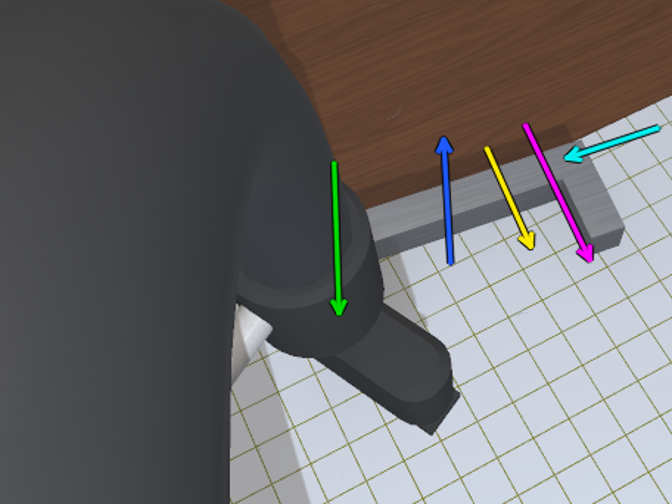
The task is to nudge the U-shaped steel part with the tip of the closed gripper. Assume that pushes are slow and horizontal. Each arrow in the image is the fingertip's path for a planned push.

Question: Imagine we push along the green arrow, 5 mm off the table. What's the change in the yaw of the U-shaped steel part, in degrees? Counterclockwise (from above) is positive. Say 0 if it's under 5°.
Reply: 24
